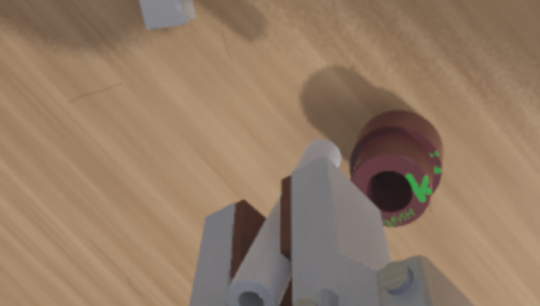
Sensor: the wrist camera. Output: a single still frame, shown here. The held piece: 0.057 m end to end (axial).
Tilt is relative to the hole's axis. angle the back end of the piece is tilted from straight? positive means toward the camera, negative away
-2°

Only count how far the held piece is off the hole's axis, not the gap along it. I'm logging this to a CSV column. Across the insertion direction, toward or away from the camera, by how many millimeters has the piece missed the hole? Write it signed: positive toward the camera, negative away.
8.8

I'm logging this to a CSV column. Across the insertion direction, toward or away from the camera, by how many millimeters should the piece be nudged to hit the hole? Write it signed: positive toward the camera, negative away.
-8.8

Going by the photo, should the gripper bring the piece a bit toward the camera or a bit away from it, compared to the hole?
A bit away from the camera, 8.8 mm.

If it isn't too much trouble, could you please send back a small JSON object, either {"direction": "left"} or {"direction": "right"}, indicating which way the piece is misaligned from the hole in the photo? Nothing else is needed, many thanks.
{"direction": "left"}

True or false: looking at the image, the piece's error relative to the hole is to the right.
False

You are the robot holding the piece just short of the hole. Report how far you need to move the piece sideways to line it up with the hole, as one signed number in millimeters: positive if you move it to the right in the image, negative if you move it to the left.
+17.7 mm
